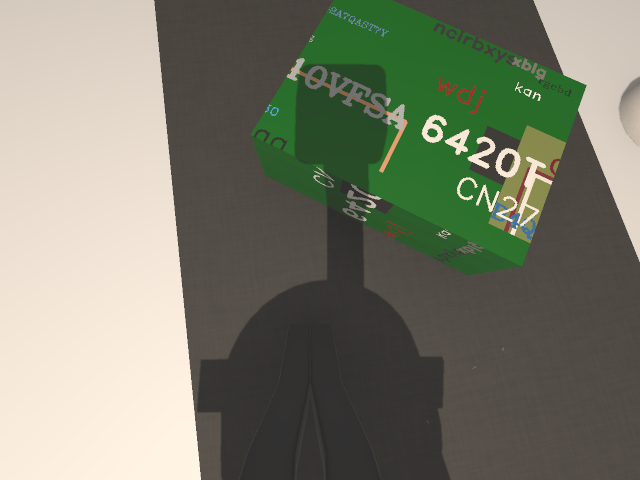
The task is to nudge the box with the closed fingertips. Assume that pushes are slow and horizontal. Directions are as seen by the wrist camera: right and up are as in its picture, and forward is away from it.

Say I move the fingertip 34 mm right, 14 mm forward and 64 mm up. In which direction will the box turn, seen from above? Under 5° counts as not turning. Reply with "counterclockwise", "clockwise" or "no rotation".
no rotation
